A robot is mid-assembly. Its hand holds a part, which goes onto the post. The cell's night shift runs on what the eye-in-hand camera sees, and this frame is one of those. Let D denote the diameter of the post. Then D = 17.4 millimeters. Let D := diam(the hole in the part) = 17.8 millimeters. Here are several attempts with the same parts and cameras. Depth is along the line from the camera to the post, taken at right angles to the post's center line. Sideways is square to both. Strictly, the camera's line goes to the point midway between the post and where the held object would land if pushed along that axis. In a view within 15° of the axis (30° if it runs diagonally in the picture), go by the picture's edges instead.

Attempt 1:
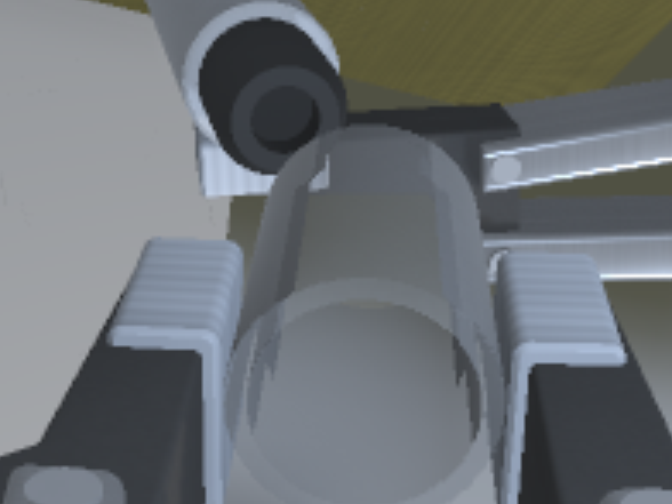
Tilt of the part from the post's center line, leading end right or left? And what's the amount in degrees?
Right, 12.1 degrees
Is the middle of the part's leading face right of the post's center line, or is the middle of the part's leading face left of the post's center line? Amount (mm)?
Right, 1.8 mm
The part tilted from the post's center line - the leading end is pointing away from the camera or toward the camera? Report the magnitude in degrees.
Away, 7.3 degrees

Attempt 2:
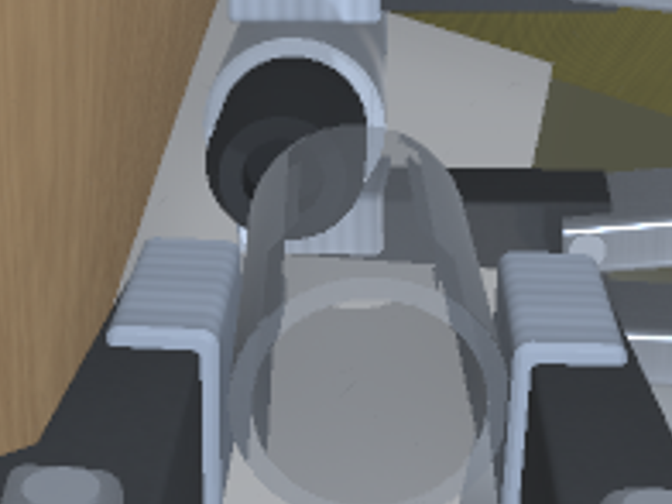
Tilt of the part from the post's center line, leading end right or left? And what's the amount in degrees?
Left, 2.8 degrees
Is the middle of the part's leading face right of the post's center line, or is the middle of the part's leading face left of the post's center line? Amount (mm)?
Right, 8.2 mm

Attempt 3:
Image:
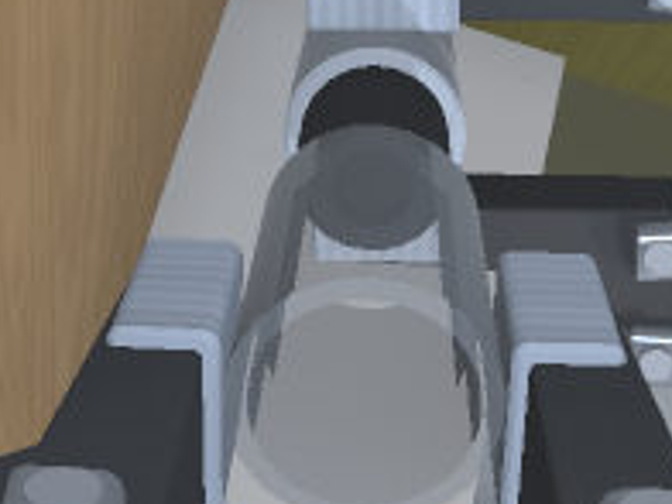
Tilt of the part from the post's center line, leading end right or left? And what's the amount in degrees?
0.0 degrees
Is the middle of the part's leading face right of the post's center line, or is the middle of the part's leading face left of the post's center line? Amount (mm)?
0.0 mm
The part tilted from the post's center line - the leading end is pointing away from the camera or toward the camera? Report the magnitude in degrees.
0.0 degrees
